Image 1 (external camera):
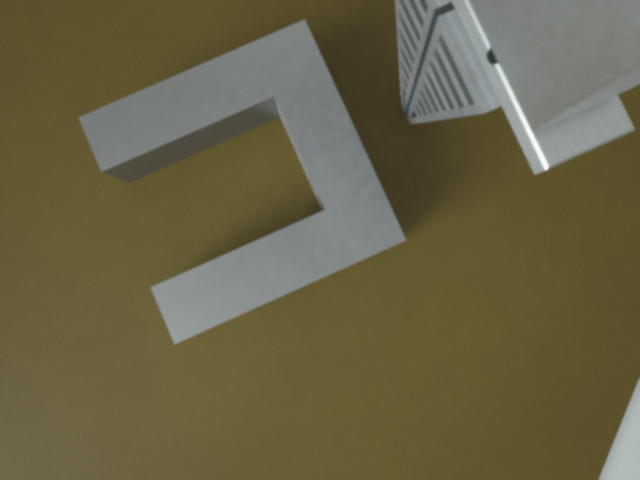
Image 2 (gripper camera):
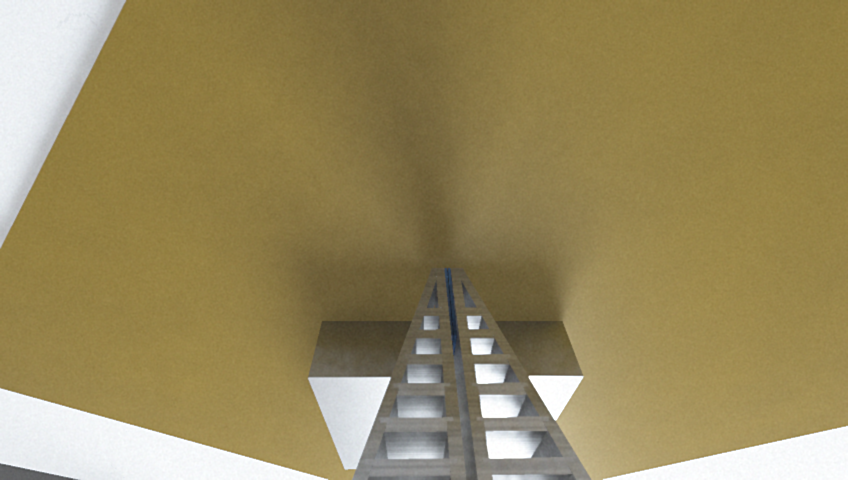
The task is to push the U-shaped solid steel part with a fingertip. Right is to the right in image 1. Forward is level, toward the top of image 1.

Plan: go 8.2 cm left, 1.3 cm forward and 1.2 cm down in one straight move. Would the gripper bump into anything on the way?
Yes
